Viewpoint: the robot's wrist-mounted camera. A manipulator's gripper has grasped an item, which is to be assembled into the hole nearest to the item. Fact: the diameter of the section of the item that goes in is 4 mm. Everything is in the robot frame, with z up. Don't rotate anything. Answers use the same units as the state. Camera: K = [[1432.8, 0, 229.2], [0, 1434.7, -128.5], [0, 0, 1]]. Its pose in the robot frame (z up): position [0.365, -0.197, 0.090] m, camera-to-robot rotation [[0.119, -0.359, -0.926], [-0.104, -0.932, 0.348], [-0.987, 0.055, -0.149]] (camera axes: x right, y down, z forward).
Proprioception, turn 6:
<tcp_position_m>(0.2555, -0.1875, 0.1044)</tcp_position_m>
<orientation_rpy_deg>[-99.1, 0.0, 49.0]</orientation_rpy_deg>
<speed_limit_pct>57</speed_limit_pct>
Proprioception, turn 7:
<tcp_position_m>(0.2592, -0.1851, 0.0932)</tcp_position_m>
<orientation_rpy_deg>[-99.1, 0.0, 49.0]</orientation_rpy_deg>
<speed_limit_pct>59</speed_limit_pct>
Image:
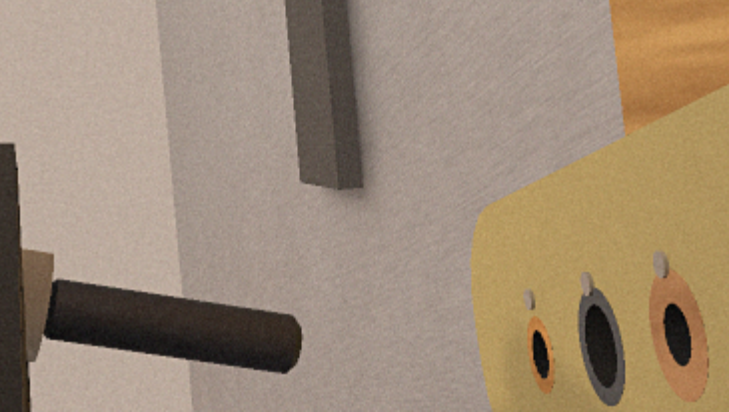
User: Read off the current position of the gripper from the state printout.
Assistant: (0.2592, -0.1851, 0.0932)
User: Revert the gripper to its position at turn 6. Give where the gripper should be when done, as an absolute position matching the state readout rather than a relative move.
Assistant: (0.2555, -0.1875, 0.1044)
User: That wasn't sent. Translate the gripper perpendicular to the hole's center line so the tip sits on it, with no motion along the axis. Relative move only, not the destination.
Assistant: (-0.0018, -0.0020, 0.0000)
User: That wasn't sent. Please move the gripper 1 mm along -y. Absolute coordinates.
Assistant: (0.2592, -0.1861, 0.0932)
